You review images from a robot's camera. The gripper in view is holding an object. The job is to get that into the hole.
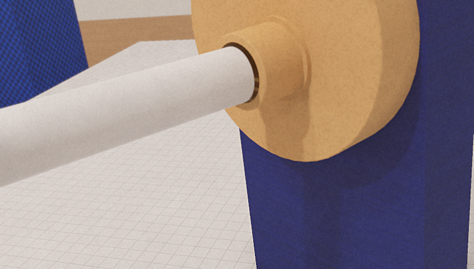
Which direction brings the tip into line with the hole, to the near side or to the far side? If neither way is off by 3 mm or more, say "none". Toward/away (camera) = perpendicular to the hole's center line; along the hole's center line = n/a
none
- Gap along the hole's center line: 1 mm
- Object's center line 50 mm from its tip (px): (113, 113)
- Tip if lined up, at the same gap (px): (235, 74)
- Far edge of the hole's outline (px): (220, 79)
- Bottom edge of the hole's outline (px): (248, 102)
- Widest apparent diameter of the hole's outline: 63 px
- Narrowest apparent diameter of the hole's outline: 38 px
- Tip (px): (235, 75)
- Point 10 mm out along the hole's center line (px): (217, 80)
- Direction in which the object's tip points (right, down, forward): [0.78, -0.30, 0.55]

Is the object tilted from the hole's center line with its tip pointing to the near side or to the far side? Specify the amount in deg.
Near side, 1°

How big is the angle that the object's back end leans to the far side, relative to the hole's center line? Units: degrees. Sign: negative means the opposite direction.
1
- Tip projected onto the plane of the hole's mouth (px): (238, 73)
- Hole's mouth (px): (238, 73)
